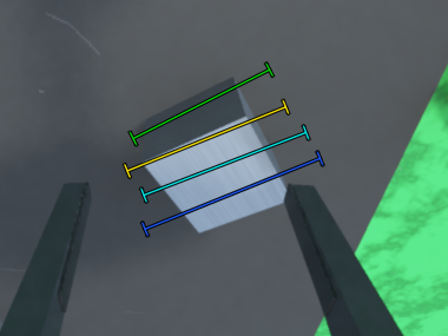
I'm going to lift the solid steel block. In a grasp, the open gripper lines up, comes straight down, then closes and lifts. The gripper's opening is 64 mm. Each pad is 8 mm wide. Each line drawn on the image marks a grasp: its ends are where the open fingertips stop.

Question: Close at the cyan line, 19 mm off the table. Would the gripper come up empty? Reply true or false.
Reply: false
